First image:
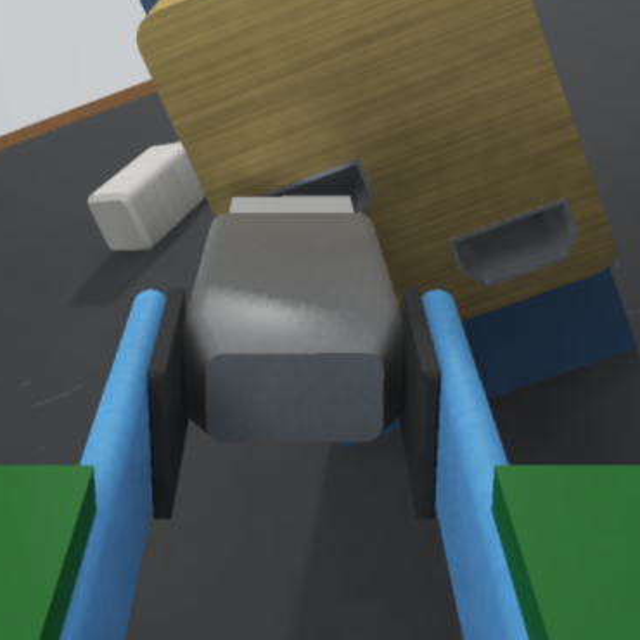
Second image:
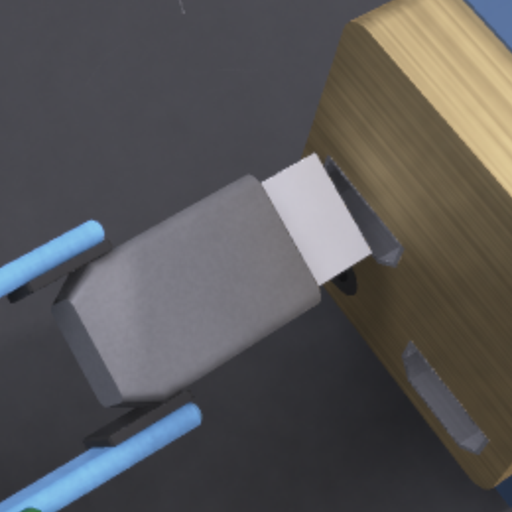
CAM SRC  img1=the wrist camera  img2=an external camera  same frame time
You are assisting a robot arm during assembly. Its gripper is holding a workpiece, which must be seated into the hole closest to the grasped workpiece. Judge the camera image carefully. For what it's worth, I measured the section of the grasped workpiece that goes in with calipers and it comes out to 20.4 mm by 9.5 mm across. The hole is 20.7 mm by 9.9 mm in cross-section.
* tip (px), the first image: [291, 222]
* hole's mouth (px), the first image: [312, 207]
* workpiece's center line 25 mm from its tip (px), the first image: [292, 281]
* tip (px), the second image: [331, 208]
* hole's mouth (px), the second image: [359, 216]
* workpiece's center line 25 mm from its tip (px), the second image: [227, 269]
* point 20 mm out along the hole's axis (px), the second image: [270, 266]
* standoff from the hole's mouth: 3.6 mm
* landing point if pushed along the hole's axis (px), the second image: [347, 199]
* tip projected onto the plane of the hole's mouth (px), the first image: [291, 213]
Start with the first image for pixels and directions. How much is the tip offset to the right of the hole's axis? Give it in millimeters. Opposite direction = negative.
-3.7
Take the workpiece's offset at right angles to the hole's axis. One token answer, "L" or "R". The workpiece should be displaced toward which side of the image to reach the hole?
R
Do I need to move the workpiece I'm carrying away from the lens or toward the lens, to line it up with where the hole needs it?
I need to move it toward the lens.
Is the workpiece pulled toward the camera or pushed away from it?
pushed
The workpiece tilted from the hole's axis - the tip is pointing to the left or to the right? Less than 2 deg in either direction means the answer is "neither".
neither
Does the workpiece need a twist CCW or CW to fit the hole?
It needs a 22° twist CCW.
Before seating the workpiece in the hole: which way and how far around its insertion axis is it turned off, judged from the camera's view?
clockwise 22°
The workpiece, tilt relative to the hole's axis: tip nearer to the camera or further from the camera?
further
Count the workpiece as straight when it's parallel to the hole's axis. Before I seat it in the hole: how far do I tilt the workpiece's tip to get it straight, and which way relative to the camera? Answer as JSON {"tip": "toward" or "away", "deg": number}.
{"tip": "toward", "deg": 8}
